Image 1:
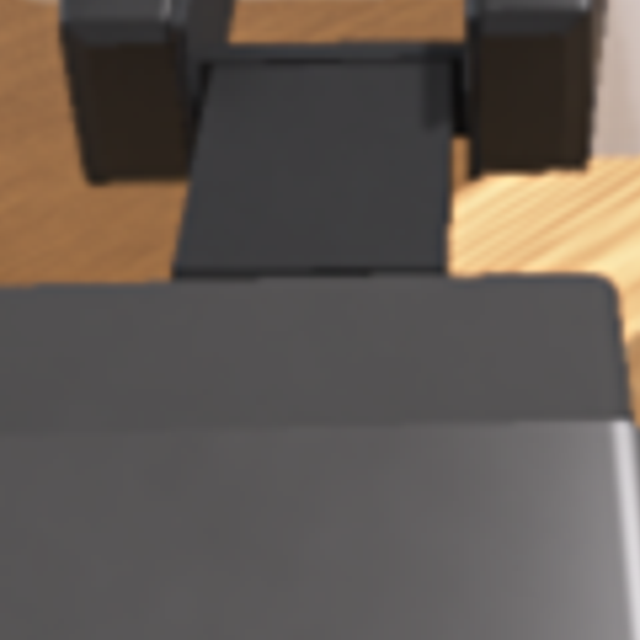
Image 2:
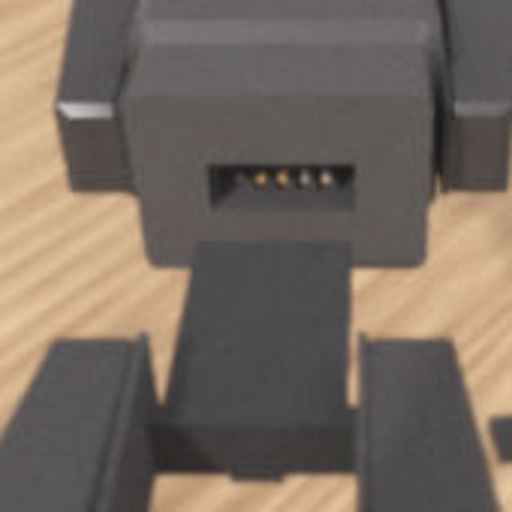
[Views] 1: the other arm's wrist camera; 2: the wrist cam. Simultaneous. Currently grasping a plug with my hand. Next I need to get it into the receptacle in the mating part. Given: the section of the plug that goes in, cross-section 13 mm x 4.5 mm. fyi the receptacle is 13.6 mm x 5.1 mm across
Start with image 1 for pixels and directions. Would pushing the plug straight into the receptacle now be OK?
Yes. It's lined up and straight, so slide it straight in.
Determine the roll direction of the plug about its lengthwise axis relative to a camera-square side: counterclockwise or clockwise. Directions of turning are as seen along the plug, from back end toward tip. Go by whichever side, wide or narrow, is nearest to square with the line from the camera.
Clockwise
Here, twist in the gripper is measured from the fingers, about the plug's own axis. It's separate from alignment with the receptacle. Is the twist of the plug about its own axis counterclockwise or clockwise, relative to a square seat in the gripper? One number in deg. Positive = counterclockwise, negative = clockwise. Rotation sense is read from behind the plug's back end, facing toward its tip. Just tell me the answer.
0
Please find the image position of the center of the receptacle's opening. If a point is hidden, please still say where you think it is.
(300,460)
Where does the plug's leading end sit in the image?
(311,311)
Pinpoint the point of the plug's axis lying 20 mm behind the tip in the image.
(334,104)
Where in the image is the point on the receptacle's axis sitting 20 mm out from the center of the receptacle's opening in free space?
(322,214)
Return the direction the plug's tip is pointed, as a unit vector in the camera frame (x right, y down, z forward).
[0.00, 0.65, -0.76]
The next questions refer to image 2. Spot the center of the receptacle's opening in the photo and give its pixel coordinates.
(282,187)
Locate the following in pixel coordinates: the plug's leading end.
(275,260)
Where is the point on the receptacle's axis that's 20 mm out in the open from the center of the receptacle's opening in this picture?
(267,325)
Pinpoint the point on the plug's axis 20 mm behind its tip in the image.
(256,425)
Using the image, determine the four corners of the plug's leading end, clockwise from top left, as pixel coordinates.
(196,238), (352,238), (352,281), (201,281)
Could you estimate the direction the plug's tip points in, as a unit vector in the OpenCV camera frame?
[0.01, -0.66, 0.75]
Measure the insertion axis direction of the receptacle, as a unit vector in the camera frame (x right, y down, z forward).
[0.00, -0.66, 0.75]
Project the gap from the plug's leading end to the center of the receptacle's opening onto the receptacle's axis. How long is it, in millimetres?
11 mm
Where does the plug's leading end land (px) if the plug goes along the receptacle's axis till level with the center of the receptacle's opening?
(283,187)
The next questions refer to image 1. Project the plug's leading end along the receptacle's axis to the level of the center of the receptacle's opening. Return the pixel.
(298,460)
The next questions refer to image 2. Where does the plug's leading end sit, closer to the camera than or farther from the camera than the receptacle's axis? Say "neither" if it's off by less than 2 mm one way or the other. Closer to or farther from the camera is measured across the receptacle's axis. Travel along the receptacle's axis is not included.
neither
